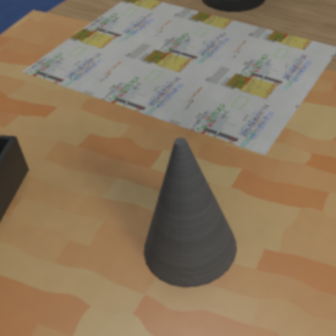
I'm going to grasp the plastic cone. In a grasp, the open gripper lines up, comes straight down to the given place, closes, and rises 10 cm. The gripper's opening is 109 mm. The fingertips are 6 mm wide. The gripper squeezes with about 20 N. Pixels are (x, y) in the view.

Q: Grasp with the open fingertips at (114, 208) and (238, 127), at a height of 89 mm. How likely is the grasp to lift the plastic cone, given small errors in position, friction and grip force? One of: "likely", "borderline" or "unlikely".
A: likely
